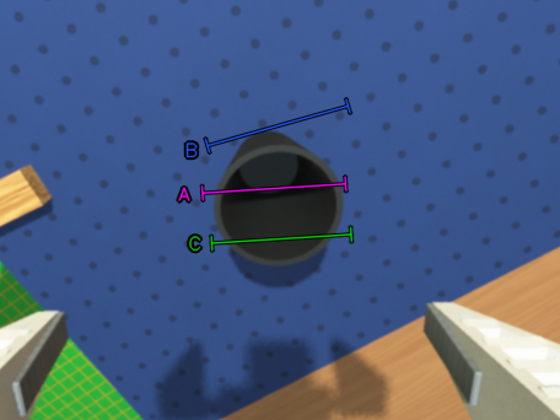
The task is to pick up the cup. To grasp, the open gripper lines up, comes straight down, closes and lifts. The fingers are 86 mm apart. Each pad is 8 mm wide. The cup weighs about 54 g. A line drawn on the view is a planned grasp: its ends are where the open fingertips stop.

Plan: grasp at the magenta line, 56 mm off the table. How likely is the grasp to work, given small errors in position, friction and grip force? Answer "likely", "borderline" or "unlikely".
likely
